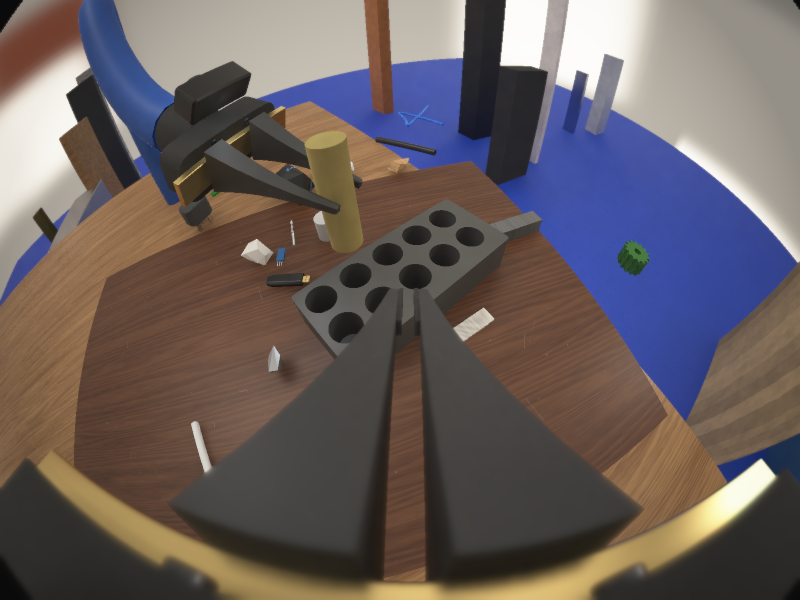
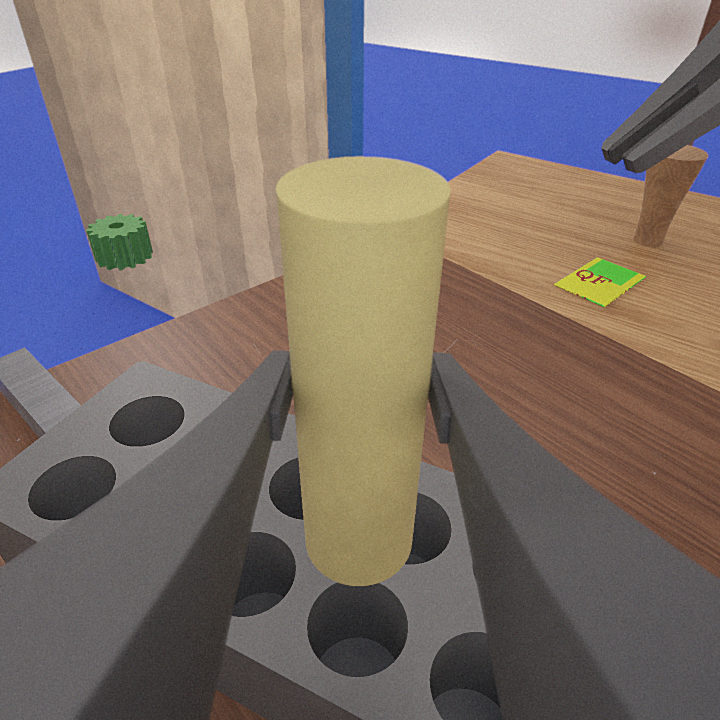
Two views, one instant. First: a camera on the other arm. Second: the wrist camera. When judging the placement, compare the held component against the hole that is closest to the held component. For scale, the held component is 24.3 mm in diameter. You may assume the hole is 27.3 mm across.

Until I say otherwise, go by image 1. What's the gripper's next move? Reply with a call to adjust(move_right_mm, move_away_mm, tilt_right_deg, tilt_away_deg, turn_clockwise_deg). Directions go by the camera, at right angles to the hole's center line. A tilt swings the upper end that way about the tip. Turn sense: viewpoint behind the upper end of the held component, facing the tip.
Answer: adjust(0.1, 0.1, 0, 0, 0)
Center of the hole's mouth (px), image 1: (355, 275)
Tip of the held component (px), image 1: (347, 241)
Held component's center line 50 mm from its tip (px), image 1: (334, 184)
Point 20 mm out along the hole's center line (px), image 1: (351, 259)
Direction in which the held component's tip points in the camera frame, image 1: [0.02, 0.59, 0.81]
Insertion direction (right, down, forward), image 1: [0.02, 0.59, 0.81]
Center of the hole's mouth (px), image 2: (357, 624)
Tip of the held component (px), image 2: (358, 536)
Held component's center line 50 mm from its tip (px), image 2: (360, 365)
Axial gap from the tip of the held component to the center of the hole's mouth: 39.6 mm
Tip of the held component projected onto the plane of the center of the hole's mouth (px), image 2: (358, 624)
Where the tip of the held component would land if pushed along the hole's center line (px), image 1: (355, 275)
